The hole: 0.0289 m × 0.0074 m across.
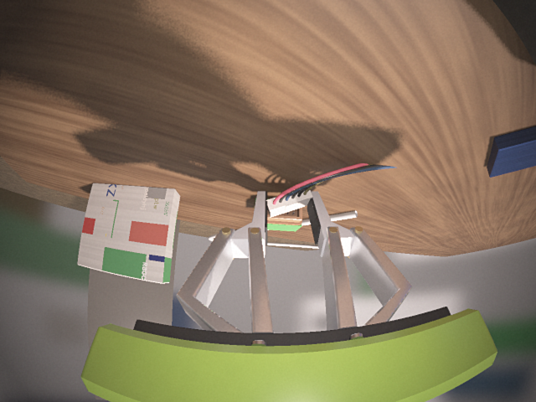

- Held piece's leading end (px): [287, 207]
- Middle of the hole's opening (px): [280, 210]
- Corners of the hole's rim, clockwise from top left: [262, 204], [299, 207], [299, 216], [261, 214]
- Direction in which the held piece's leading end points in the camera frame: [0.00, 0.33, 0.94]
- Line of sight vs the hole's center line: 18.1 deg
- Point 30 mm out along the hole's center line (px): [288, 198]
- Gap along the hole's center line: 9.5 mm
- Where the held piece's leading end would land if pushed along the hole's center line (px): [285, 210]
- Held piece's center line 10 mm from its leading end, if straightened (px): [290, 203]
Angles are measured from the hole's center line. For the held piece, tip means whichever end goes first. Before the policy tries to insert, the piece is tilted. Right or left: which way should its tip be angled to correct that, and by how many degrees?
Left, 6.2 degrees
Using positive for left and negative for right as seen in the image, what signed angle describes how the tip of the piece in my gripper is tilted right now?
-6.2°
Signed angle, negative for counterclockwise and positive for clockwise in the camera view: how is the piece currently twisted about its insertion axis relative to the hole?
-20.7°
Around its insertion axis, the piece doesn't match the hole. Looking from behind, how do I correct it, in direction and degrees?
Clockwise by 20.7°
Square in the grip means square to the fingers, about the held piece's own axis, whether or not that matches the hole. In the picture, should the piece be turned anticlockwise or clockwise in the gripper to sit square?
clockwise
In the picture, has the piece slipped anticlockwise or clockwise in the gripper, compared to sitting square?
anticlockwise
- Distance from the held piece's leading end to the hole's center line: 3.2 mm
